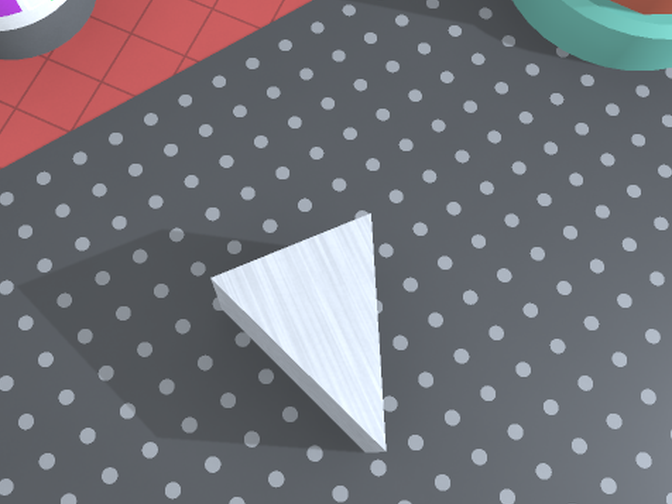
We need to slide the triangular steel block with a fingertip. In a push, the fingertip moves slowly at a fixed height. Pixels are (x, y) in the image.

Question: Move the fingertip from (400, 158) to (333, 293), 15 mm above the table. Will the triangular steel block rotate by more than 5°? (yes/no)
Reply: no

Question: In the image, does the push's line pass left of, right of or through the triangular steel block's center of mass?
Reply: Through it

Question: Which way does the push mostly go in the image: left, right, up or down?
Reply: down
